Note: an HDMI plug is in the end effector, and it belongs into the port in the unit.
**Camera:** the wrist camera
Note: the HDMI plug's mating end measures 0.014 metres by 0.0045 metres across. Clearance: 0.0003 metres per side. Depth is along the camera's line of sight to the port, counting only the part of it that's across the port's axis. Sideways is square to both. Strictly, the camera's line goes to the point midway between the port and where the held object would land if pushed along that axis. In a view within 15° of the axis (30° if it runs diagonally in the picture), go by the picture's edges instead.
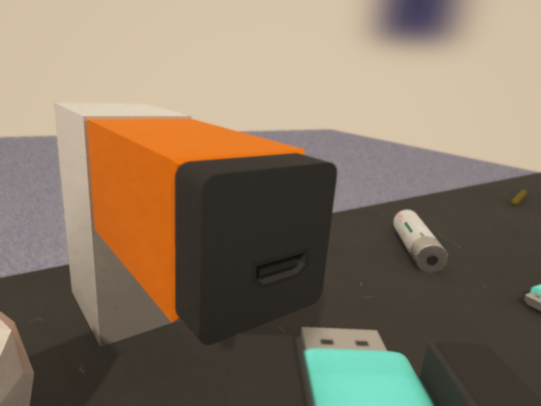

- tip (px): [337, 338]
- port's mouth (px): [281, 268]
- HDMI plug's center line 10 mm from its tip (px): [350, 377]
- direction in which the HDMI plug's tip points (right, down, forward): [-0.05, -0.30, 0.95]
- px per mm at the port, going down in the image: 4.4
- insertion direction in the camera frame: [-0.61, -0.28, 0.74]
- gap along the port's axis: 21.1 mm
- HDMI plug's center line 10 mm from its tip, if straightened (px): [381, 370]
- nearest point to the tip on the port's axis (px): [352, 314]
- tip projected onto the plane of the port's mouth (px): [268, 287]
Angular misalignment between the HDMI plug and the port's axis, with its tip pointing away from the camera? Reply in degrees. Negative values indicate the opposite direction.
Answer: 28
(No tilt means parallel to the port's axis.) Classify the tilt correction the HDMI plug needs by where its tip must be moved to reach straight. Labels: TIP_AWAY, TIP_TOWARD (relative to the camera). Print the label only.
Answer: TIP_TOWARD
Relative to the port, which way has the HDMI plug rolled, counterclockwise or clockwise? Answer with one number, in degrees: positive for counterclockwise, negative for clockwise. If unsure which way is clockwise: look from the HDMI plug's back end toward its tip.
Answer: -1
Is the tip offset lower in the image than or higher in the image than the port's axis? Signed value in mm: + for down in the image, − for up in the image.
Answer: 5.2
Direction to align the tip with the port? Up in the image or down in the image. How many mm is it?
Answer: 5.2 mm up
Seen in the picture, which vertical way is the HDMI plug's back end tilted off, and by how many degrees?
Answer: Down, 21°
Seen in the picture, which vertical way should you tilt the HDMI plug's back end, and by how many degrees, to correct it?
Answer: Up, 21°
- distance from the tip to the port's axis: 5.2 mm
